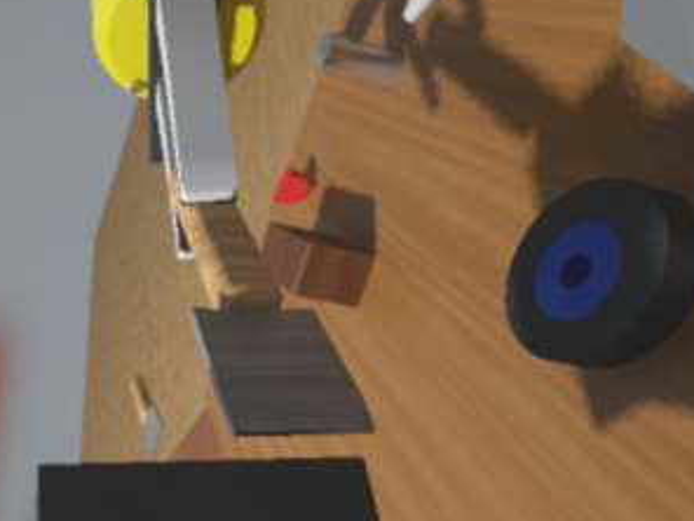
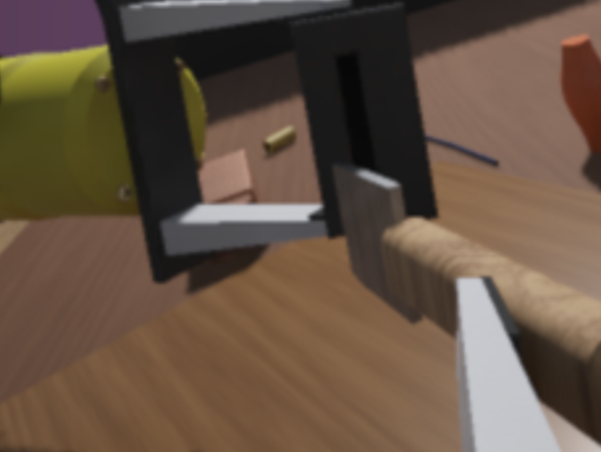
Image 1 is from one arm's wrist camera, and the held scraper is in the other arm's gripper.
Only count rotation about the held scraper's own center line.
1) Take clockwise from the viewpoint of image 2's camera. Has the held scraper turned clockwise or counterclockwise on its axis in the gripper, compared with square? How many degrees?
10 degrees counterclockwise
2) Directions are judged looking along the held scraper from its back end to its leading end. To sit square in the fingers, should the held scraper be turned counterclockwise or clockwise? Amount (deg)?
10 degrees clockwise
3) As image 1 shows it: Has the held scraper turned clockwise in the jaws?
yes
